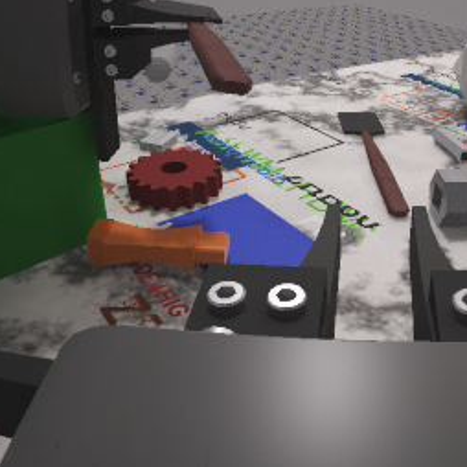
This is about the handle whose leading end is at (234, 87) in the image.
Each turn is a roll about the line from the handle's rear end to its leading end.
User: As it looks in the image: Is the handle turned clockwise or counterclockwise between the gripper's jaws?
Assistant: Clockwise
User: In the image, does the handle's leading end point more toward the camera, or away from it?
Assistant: Toward
